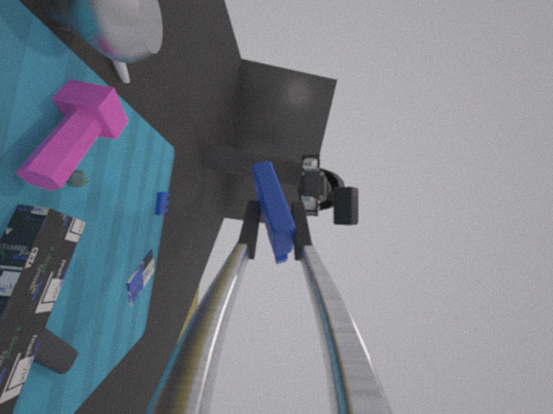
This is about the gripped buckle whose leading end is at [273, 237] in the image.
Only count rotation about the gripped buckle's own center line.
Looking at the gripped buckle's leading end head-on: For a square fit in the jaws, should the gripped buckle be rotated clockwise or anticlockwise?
anticlockwise
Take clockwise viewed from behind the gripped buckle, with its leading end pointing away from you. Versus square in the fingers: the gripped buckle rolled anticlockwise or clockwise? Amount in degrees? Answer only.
anticlockwise, 17 degrees
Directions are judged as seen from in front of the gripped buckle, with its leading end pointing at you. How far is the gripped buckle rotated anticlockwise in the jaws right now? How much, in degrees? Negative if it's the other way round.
-17
